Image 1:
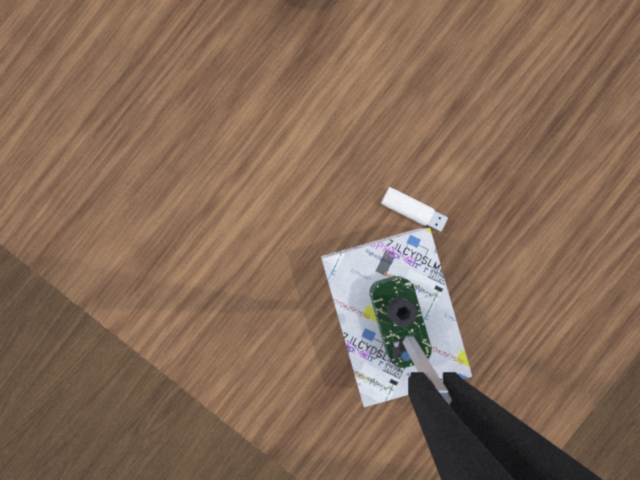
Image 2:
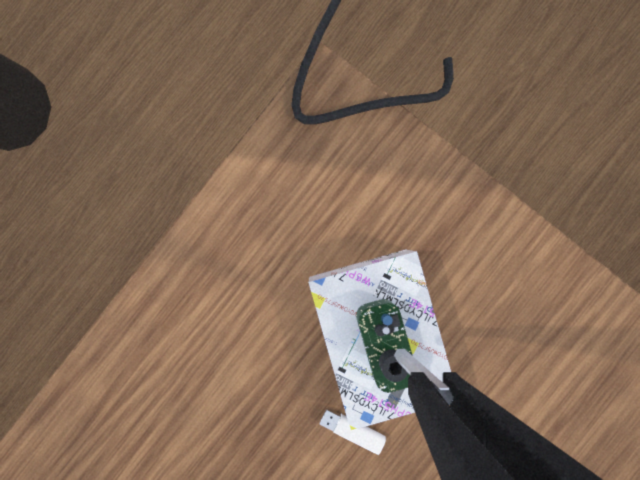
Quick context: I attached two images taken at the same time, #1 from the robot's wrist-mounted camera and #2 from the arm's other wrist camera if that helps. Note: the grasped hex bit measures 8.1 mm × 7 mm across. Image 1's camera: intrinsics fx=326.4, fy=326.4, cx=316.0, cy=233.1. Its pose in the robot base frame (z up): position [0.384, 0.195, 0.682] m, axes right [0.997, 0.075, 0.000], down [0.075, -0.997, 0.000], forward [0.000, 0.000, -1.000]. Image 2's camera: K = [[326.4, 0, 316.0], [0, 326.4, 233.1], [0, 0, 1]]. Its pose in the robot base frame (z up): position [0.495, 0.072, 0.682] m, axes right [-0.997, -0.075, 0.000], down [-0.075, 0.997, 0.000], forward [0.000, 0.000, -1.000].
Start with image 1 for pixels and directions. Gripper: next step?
Tilt the grasped hex bit's tail end 2.9° right and 4.1° up in the image, pivoting on its tip. Twist it 15.9° counterclockwise, as seen from its tail end. Shift the grasped hex bit 0.0132 m up in the image. Then guide it straight in.
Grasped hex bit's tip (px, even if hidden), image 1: [409, 342]
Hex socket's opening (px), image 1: [403, 313]
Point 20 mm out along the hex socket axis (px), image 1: [413, 322]
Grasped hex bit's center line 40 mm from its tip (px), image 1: [430, 377]
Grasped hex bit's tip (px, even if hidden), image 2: [400, 354]
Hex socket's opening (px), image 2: [395, 368]
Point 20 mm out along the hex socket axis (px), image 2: [404, 383]
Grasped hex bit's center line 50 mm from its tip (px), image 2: [437, 390]
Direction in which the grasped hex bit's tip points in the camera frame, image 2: [-0.05, 0.07, 1.00]
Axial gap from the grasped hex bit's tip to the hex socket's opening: 0.0125 m
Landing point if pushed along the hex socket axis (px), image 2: [395, 347]
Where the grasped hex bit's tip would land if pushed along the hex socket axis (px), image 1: [403, 335]
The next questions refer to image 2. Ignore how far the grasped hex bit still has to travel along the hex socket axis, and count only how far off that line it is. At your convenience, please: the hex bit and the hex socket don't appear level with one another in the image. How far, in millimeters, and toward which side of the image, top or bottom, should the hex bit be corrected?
Toward the bottom, 13.2 mm
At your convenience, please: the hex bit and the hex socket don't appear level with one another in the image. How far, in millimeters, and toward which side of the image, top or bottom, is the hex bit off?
Toward the top, 13.2 mm
